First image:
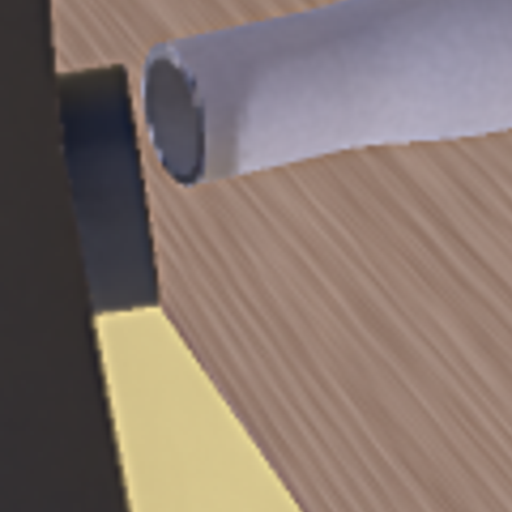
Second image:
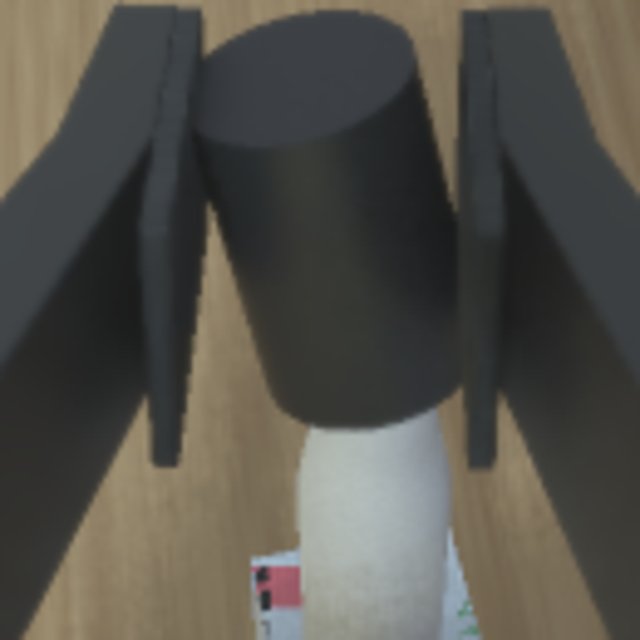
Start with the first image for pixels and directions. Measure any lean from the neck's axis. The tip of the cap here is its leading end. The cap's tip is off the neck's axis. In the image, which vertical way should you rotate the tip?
Up

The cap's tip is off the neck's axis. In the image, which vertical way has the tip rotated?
Down

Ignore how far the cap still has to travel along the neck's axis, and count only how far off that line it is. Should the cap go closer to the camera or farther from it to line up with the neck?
Farther

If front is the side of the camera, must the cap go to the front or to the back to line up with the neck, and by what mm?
To the back, 3.6 mm.

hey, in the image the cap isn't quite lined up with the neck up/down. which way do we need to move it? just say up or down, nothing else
up

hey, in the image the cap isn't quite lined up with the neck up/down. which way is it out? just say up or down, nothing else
down

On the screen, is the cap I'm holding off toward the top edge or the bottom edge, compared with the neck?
bottom

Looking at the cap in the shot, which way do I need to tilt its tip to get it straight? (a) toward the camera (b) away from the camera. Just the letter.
b

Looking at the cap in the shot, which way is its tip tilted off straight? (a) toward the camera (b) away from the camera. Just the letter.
a

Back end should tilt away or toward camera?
toward
